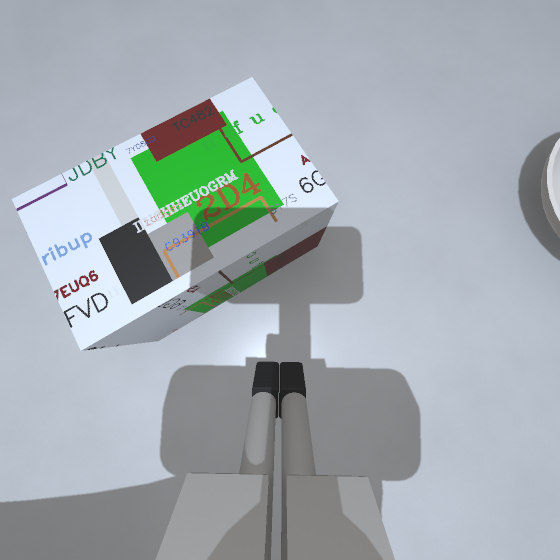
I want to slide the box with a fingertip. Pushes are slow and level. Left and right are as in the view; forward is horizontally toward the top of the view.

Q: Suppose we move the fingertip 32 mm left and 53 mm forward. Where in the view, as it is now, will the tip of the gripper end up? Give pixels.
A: (207, 249)

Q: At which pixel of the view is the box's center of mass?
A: (198, 228)

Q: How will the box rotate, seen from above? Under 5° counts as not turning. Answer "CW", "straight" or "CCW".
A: straight

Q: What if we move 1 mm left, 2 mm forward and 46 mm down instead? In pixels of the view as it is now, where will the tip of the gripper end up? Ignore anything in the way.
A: (277, 356)

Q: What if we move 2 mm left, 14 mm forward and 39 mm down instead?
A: (275, 335)

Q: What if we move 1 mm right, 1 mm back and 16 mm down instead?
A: (281, 372)
